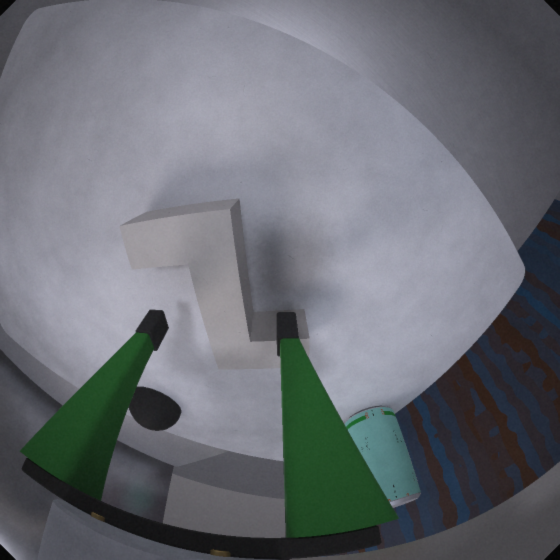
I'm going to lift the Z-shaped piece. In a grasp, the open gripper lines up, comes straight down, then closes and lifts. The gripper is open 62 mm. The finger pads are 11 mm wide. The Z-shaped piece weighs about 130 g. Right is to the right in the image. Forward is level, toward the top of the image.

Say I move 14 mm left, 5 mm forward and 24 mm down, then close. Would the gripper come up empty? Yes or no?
No

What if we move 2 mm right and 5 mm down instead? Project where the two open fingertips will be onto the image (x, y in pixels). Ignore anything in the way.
[171, 314] and [279, 316]

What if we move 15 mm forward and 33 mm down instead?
[179, 269] and [275, 268]

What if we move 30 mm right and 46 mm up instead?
[197, 390] and [353, 389]

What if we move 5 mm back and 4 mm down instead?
[171, 321] and [276, 324]

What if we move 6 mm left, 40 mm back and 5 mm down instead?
[177, 360] and [267, 364]

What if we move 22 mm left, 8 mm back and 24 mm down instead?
[153, 306] and [241, 308]
